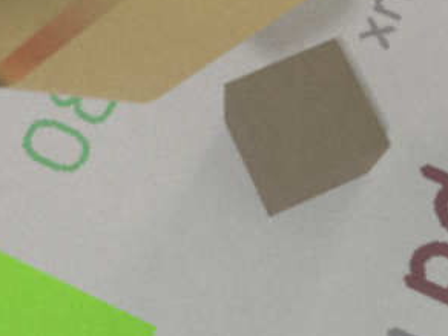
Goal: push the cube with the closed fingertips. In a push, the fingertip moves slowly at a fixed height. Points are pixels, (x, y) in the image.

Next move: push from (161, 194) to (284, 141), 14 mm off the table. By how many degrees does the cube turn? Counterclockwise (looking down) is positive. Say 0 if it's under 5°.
0
